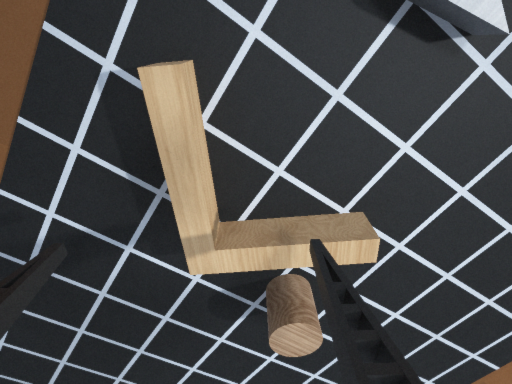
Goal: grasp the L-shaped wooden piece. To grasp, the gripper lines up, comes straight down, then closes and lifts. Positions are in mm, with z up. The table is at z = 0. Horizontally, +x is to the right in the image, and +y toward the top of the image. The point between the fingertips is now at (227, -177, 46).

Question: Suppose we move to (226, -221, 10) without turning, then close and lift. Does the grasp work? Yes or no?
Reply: No
